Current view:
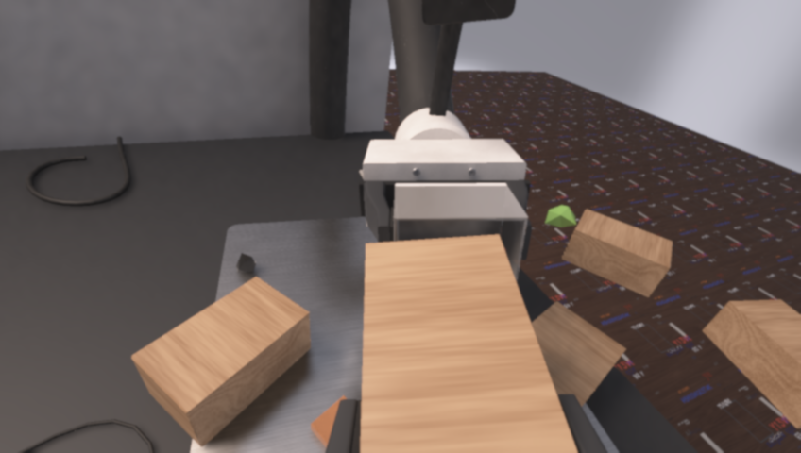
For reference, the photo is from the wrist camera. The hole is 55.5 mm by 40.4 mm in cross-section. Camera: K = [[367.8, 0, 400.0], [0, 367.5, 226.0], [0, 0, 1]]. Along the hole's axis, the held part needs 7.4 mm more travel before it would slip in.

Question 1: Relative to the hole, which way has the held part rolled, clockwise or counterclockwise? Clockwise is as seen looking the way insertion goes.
Counterclockwise

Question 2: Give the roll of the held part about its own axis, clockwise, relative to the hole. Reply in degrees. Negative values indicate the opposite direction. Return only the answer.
-2

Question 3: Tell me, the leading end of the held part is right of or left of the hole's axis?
Left

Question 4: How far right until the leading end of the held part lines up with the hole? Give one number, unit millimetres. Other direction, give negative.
12

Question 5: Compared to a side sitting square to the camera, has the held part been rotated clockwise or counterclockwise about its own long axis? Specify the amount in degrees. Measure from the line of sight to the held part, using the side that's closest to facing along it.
Clockwise, 6°

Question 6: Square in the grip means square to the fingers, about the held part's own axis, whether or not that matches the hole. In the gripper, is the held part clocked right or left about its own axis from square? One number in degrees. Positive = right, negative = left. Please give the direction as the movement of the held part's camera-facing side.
0

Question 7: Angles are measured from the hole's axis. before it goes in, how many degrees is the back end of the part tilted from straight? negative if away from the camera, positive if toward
-15°

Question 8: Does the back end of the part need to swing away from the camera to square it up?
No
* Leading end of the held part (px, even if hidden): (431, 269)
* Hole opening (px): (457, 259)
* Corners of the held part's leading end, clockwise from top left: (367, 243), (496, 234), (486, 291), (376, 298)
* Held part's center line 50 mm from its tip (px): (448, 379)
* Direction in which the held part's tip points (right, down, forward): [-0.05, -0.67, 0.74]
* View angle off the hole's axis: 34°
